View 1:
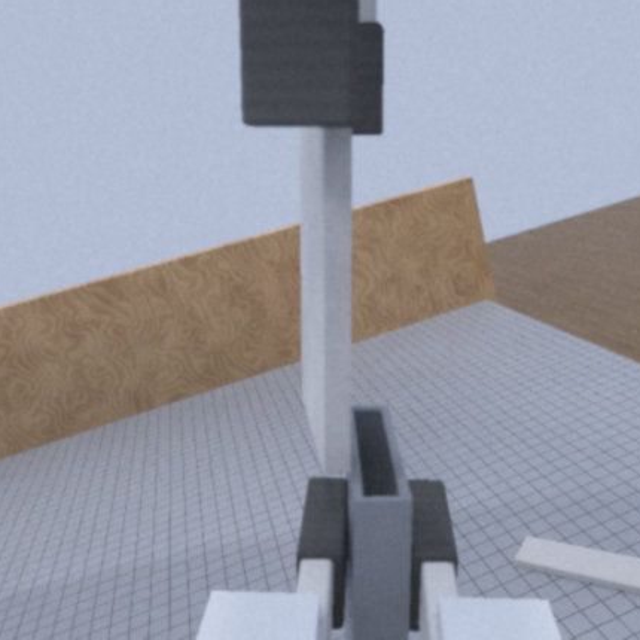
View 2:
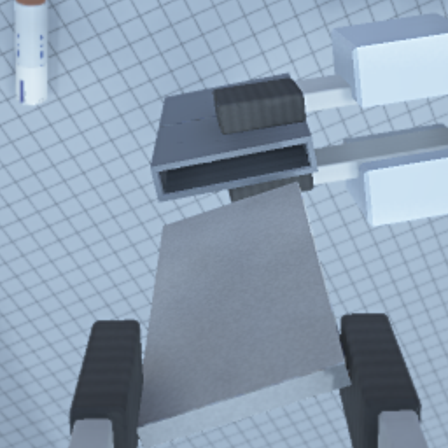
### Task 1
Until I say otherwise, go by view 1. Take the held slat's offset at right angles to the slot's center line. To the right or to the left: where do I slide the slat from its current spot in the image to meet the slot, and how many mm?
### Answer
To the right, 9.5 mm
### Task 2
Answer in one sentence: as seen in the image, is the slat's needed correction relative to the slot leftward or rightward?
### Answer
Its needed correction is rightward.
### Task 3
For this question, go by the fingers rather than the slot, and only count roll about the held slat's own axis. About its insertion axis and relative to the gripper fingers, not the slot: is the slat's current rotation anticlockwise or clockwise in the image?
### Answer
anticlockwise
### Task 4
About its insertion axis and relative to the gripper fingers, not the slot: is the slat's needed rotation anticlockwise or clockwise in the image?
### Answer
clockwise
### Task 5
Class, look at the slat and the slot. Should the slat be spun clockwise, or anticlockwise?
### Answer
clockwise
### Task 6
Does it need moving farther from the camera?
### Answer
No.
